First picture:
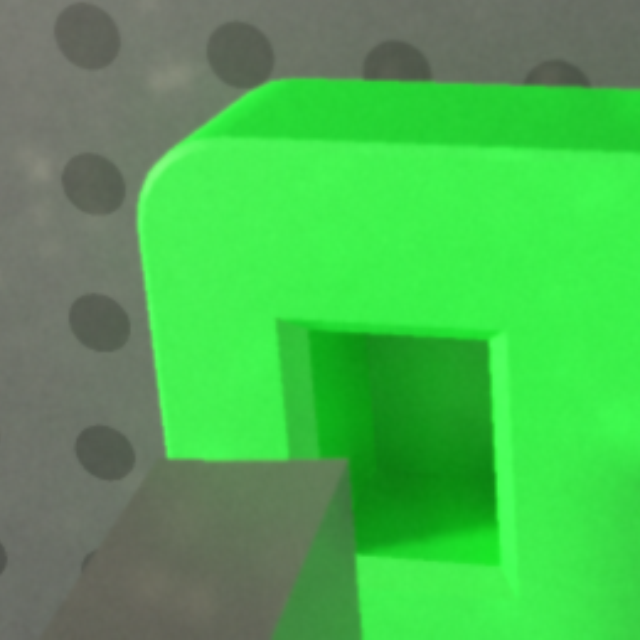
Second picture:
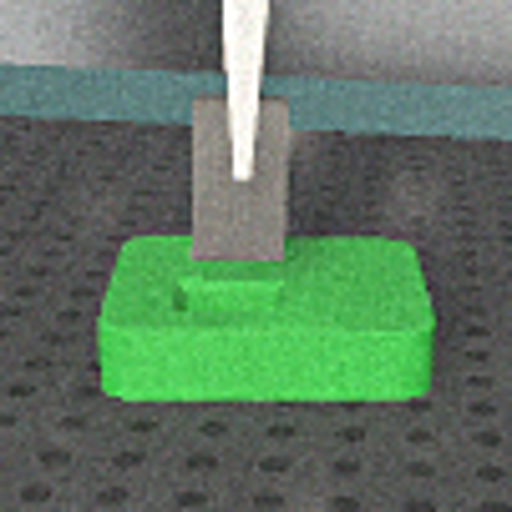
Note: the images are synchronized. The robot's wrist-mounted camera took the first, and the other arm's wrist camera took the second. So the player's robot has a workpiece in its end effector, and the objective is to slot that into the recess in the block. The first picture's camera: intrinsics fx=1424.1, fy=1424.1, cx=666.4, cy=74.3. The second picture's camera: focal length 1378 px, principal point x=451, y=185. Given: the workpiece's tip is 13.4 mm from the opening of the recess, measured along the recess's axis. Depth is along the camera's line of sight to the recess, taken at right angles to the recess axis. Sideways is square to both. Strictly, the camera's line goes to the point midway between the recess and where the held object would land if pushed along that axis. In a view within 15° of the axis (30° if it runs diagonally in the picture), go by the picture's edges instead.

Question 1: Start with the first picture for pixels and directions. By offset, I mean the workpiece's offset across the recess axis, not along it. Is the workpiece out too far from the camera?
Yes

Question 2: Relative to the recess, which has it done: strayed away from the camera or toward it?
away

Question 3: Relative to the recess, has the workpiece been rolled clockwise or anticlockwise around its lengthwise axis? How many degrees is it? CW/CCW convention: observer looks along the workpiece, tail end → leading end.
0 degrees

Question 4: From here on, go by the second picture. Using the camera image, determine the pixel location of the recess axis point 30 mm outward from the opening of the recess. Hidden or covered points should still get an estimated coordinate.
x=231, y=179

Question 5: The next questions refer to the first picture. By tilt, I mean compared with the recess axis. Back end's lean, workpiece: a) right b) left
a

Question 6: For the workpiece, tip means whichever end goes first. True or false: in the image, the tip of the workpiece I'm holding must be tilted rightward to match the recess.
True

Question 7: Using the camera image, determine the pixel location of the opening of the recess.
x=399, y=462

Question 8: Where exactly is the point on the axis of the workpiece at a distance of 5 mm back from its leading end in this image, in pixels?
x=248, y=612

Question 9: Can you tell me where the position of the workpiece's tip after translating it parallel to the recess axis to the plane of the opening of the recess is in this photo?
x=327, y=478

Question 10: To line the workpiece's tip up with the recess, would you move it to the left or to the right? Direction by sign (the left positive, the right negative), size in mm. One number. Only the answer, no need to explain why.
-4.7

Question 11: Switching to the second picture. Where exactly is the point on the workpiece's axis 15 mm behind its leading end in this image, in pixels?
x=239, y=192

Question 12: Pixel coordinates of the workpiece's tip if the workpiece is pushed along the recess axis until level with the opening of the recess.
x=238, y=305

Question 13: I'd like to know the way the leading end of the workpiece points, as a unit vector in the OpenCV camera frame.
[-0.05, 0.98, 0.19]

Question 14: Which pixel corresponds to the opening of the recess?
x=230, y=295

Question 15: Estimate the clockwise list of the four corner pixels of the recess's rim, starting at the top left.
x=184, y=282, x=277, y=283, x=277, y=308, x=180, y=307

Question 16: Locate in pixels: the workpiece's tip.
x=238, y=254

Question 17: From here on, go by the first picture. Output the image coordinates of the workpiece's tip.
x=267, y=571
